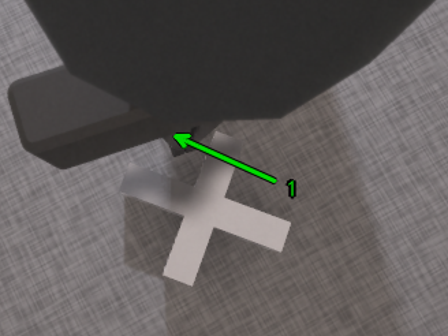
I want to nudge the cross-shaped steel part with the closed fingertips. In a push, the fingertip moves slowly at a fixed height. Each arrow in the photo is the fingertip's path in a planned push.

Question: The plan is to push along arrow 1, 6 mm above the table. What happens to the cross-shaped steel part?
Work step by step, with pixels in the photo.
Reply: The push goes from [274, 180] to [176, 136].
In the photo, it goes mostly left.
The center of mass is at [202, 208].
The push's line passes above the center of mass.
Pushing left, above the center of mass, turns it counterclockwise.
Answer: It slides, and turns counterclockwise by about 45° (seen from above).
